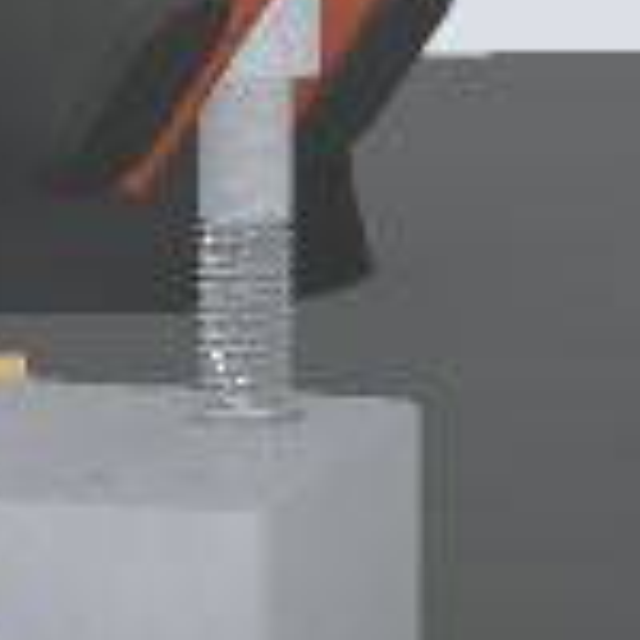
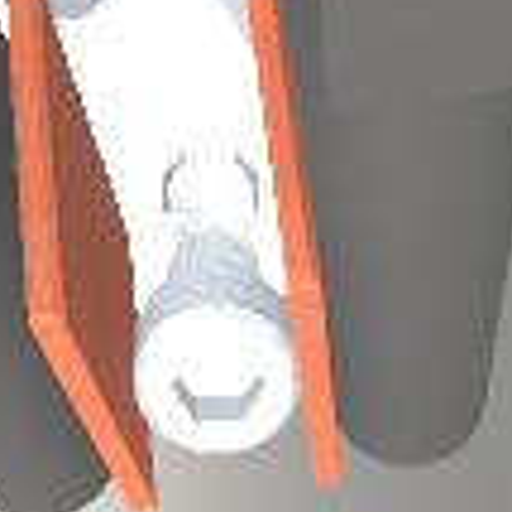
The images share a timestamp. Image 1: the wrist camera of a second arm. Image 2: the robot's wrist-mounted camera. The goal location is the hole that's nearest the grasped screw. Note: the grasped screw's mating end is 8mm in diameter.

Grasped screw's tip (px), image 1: (245, 413)
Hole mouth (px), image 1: (247, 415)
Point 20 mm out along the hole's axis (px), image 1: (246, 172)
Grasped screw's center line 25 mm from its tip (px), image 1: (244, 109)
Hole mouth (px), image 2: (211, 194)
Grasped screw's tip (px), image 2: (210, 191)
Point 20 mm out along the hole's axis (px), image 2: (213, 290)
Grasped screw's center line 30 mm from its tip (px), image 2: (217, 347)
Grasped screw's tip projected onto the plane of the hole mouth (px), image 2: (210, 191)
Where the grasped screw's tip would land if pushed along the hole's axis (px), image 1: (245, 415)
